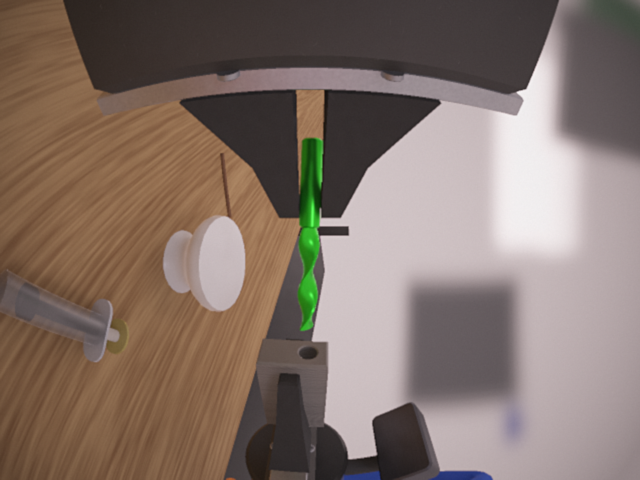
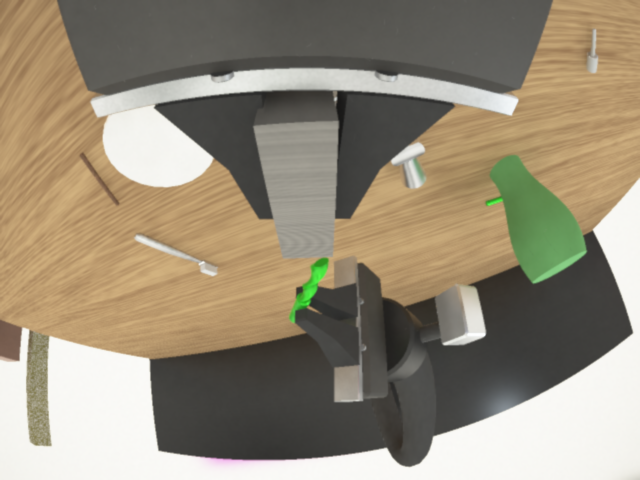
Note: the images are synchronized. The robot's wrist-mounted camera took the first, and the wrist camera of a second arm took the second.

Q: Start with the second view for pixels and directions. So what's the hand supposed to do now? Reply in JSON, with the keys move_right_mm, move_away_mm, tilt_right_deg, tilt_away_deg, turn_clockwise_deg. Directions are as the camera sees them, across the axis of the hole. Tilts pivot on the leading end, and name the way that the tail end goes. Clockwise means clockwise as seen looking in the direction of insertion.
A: {"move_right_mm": -5.1, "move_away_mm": -0.3, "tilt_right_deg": 14, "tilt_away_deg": 0, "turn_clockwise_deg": 0}
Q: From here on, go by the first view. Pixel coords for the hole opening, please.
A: (308, 352)
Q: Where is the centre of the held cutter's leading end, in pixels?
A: (306, 327)
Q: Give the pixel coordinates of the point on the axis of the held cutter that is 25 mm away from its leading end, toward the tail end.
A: (308, 266)
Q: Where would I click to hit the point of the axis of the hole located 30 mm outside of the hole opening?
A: (308, 298)
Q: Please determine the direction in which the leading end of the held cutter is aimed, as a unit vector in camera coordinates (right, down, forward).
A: [-0.03, 0.99, 0.14]
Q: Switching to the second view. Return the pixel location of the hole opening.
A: (307, 237)
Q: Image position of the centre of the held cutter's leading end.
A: (321, 262)
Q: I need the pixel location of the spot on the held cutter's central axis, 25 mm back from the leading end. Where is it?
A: (309, 287)
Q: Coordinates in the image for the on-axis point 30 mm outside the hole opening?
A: (310, 275)
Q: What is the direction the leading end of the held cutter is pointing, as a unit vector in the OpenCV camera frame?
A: [0.22, -0.56, -0.80]
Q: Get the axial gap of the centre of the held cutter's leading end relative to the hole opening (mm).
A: 19
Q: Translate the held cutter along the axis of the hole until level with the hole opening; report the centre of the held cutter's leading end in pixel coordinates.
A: (321, 235)
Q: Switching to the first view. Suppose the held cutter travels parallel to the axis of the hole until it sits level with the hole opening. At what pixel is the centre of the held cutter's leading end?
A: (306, 360)
